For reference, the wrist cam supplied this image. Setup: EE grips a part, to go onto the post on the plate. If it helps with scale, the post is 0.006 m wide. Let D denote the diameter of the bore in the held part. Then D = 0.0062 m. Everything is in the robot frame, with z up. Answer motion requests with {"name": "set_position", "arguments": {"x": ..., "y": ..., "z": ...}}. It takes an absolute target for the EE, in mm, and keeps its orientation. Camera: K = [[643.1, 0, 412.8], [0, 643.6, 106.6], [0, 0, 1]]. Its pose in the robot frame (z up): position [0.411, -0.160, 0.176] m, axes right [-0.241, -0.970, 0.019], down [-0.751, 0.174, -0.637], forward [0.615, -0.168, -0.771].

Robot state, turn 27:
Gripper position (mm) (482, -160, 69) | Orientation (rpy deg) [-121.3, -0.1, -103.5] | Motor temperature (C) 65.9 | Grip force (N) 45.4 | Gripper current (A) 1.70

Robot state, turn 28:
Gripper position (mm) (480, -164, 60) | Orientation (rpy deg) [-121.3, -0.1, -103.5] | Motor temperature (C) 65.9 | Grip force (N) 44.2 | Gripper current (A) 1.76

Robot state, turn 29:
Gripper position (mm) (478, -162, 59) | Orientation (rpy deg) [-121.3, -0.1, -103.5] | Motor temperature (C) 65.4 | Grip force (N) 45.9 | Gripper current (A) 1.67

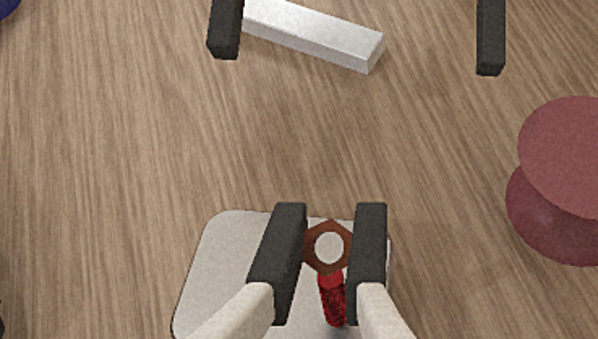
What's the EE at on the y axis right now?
-162

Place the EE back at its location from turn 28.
{"name": "set_position", "arguments": {"x": 480, "y": -164, "z": 60}}

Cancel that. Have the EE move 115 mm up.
{"name": "set_position", "arguments": {"x": 478, "y": -162, "z": 174}}
